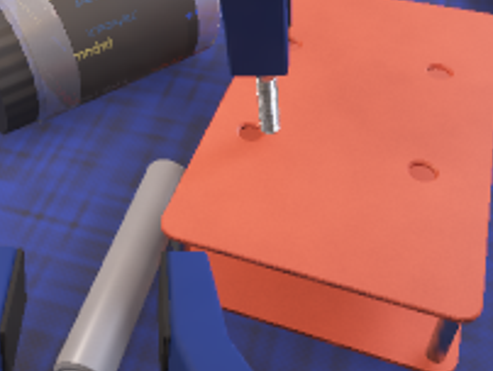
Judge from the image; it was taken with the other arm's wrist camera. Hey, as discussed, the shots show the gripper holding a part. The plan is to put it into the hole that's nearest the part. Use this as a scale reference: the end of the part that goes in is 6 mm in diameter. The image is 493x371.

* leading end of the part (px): (269, 128)
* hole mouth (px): (250, 131)
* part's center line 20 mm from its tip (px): (266, 77)
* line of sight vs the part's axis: 45.1°
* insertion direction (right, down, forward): [0.04, 0.75, 0.66]
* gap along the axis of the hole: 2.3 mm
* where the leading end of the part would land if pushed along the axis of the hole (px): (269, 133)
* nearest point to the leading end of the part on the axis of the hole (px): (251, 125)
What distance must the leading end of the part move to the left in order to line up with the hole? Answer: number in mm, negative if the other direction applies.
+5.6
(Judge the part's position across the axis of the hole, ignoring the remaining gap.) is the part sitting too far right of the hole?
yes
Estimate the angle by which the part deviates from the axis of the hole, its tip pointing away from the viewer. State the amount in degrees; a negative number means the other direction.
+3.4
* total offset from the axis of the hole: 5.6 mm
